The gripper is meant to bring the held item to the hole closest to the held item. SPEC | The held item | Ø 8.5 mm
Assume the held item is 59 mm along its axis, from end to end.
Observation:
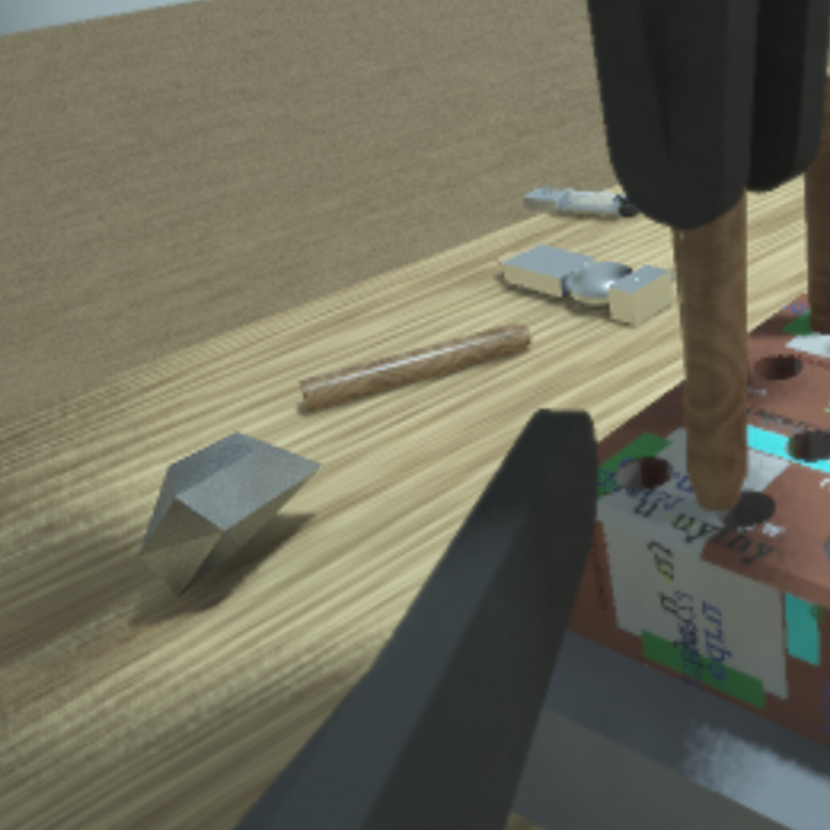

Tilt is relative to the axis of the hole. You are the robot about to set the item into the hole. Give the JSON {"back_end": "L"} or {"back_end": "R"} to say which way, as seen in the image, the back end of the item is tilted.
{"back_end": "R"}

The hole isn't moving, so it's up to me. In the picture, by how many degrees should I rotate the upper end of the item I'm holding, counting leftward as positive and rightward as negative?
4°

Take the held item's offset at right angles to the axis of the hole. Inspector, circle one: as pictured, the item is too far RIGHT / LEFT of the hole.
Left

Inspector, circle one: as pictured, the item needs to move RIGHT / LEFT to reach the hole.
Right

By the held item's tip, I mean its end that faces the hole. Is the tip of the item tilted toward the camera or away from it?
toward
